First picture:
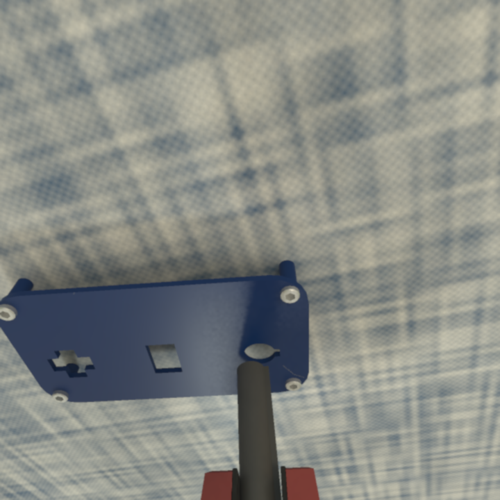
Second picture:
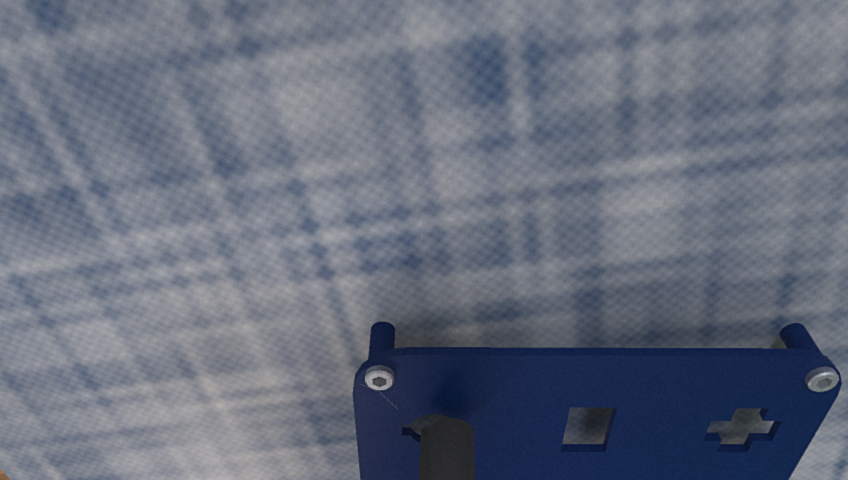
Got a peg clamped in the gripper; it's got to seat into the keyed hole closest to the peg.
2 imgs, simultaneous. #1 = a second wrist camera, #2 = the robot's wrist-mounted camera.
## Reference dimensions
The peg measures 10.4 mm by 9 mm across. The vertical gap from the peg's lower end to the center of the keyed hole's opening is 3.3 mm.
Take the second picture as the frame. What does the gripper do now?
Tilt the peg's tail end 3° to the right, pivoting on its tip. Shift the peg 0.3 cm to the left and 0.4 cm further from the camera. Then guide it straight in.
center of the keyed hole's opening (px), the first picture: (259, 353)
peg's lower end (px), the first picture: (250, 369)
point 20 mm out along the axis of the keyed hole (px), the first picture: (261, 410)
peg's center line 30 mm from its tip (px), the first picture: (255, 464)
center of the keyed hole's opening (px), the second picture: (433, 430)
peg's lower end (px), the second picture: (451, 432)
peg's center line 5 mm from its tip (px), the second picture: (450, 454)
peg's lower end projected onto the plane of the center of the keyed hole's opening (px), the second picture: (450, 418)
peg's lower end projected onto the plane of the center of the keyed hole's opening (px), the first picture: (250, 361)

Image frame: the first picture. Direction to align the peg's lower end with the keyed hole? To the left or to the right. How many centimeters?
right, 0.3 cm

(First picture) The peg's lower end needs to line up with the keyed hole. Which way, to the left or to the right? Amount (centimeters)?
right, 0.3 cm
